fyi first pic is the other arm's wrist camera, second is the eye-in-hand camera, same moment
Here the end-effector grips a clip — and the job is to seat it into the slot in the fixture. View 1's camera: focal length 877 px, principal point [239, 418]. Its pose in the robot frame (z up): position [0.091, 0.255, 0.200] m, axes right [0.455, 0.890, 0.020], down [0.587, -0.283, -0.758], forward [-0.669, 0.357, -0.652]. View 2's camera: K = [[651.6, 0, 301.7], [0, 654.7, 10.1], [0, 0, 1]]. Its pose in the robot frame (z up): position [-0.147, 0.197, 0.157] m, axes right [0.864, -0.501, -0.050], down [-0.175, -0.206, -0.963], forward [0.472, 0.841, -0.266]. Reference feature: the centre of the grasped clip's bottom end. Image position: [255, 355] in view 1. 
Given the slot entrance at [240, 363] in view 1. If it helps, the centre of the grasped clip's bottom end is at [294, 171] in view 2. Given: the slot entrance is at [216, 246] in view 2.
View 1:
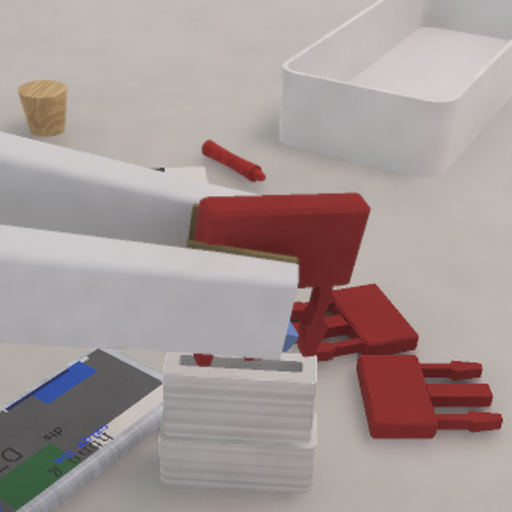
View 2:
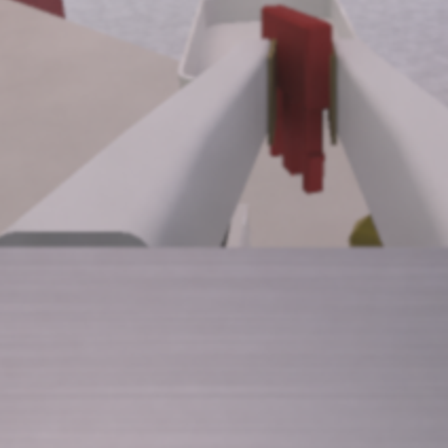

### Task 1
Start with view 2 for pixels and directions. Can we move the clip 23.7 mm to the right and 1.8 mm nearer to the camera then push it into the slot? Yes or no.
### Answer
No. That move goes the wrong way. Swing the clip's back end 4° to the left and 7° nearer to the camera, pivoting on its leading end. Turn it 22° clockwise, as seen from its back end. Shift the clip 23.7 mm to the left and 1.8 mm nearer to the camera. Then slide it straight in.
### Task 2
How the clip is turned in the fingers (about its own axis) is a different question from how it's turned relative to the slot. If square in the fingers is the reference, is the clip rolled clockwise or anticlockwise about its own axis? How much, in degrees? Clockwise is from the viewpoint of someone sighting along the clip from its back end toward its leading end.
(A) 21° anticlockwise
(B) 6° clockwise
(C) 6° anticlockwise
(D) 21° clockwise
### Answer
A
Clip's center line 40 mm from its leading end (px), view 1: [283, 222]
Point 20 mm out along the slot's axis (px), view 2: [210, 184]
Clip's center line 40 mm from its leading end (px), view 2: [293, 32]
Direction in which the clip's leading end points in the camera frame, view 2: [0.00, 0.99, 0.14]
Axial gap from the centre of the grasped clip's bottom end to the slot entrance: 20.5 mm
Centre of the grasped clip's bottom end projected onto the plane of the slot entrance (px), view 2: [297, 234]
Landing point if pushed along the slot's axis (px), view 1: [252, 415]
